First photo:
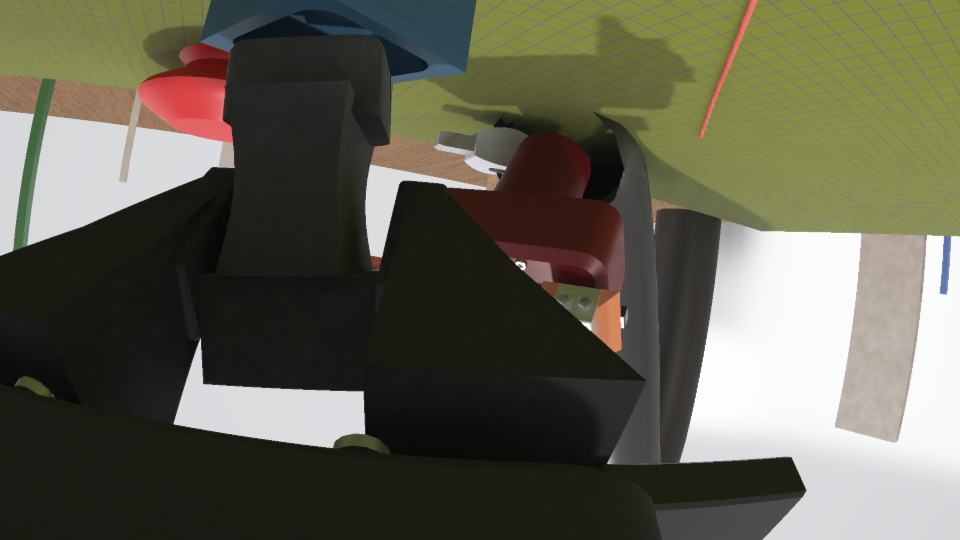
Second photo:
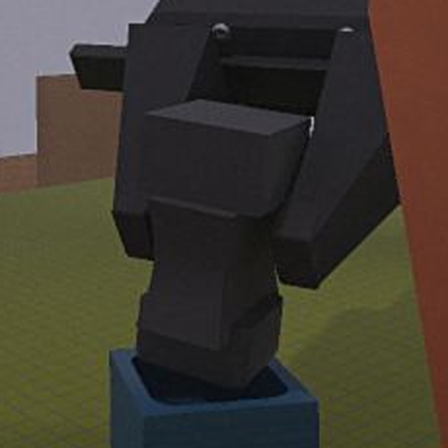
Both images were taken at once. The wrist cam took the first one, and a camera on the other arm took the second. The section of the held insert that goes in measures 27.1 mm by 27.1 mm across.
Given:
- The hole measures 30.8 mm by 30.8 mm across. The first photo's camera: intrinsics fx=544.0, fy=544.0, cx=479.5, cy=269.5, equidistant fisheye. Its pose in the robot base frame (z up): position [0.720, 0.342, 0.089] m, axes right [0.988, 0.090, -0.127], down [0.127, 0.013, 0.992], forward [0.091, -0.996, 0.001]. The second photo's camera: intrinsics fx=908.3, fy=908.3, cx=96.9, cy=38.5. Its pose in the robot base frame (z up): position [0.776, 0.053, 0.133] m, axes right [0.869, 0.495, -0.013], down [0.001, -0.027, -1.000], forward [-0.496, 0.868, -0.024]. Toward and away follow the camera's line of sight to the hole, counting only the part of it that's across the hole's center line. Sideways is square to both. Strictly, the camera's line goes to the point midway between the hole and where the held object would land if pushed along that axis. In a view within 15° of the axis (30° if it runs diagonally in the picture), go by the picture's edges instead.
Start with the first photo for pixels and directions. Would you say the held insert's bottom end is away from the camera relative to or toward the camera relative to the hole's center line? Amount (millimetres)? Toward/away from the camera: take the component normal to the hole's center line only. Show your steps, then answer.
The first photo: tip at (317, 62), hole at (328, 53)
The second photo: tip at (207, 354), hole at (206, 373)
Let g be the gap along the axis, d the offset away from the first photo's camera, and s the offset to the right in the first photo
s ≈ -1.8 mm
In the first photo it looks 2.1 mm out along the axis: 0.94 g + 0.34 d = 2.1
In the second photo it looks 4.3 mm out along the axis: 0.93 g - 0.29 d - 0.23 s = 4.3
Solving: g = 3.3 mm, d = -2.9 mm
=> Toward, 2.9 mm
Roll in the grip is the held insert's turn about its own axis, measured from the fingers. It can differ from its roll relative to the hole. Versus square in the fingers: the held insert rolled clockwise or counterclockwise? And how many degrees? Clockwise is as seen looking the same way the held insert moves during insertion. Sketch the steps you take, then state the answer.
Across its tip, its midline runs from (252, 65) to (385, 61)
Square in the fingers, that would run from (252, 65) to (385, 61)
So it's rolled about 0°
=> 0°
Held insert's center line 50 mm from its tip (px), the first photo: (308, 334)
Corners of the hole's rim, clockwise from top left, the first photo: (222, 43), (318, 3), (439, 68), (336, 86)
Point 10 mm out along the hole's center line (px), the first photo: (318, 101)
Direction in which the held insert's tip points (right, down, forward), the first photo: [0.01, -1.00, -0.02]
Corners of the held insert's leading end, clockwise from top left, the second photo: (133, 357), (179, 322), (278, 351), (240, 391)
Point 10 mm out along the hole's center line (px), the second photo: (205, 330)
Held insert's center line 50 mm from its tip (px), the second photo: (228, 142)
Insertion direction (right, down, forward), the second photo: [0.01, 1.00, 0.02]
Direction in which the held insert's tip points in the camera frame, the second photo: [-0.08, 0.99, 0.09]
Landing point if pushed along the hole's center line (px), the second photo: (207, 368)
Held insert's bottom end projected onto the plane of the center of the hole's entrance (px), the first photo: (320, 46)
